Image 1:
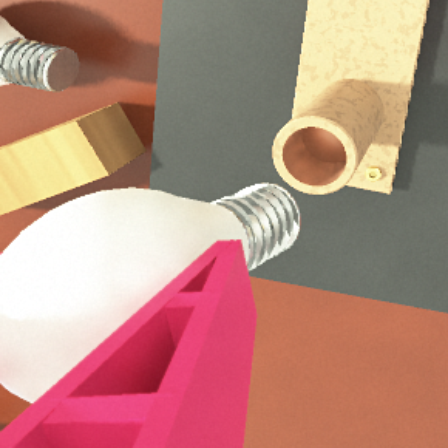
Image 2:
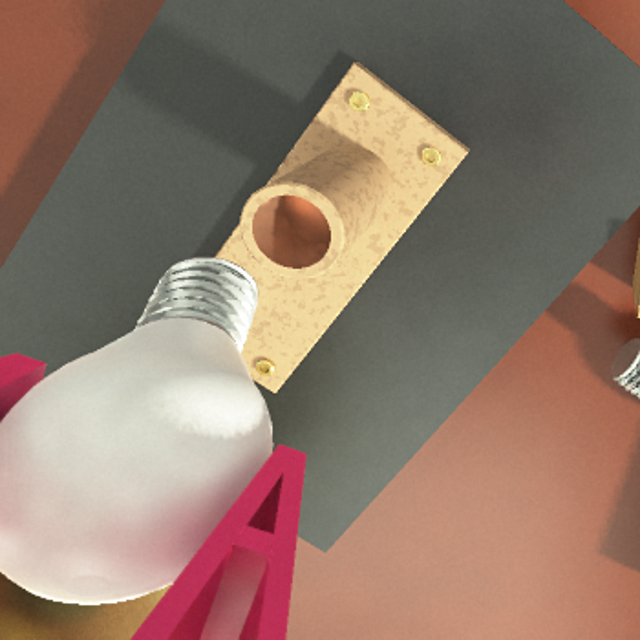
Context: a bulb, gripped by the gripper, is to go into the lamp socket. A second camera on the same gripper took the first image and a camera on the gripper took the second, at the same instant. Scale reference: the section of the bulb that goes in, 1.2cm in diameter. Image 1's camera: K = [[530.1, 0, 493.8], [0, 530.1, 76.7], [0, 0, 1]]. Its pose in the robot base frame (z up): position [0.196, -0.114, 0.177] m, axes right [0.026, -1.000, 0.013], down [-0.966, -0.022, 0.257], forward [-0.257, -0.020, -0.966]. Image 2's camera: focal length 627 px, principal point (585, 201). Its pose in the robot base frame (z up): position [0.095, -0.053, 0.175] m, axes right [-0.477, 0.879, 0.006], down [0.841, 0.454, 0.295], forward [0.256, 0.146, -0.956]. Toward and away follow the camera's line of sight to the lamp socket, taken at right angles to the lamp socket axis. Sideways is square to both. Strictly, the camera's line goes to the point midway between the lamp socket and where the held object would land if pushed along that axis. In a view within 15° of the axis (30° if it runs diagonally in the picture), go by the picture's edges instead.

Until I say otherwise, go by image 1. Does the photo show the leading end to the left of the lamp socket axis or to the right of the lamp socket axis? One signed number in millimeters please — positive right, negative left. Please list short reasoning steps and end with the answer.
Leading end at (272, 216), lamp socket at (314, 157)
Gap along the axis ≈ 23.6 mm
Pushed straight in, it lands at (317, 158)
Its miss has a component of 2.3 px right
Scale that way ≈ 4.81 px/mm
Offset = 2.3 / 4.81 = 0.5 mm
Answer: +0.5
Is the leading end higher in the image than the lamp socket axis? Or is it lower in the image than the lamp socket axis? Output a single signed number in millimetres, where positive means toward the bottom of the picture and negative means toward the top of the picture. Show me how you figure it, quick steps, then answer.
Leading end at (272, 216), lamp socket at (314, 157)
Gap along the axis ≈ 23.6 mm
Pushed straight in, it lands at (317, 158)
Its miss has a component of 1.5 px toward the bottom of the picture
Scale that way ≈ 4.46 px/mm
Offset = 1.5 / 4.46 = 0.3 mm
Answer: +0.3
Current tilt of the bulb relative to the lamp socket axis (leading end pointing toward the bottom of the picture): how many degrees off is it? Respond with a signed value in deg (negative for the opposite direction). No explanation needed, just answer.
+9
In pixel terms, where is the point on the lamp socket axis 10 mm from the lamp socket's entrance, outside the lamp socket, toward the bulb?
(298, 178)
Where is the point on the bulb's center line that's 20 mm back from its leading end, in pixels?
(166, 268)
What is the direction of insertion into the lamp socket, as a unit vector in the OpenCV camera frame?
[-0.01, -0.26, 0.97]
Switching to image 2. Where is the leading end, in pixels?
(211, 288)
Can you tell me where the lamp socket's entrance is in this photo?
(291, 232)
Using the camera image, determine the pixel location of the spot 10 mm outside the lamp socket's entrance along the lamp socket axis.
(263, 254)
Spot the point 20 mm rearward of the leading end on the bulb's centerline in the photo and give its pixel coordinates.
(161, 410)
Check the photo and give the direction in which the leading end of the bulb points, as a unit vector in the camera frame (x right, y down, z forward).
[-0.21, -0.55, 0.81]
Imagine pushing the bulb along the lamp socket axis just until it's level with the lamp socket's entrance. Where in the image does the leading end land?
(289, 229)
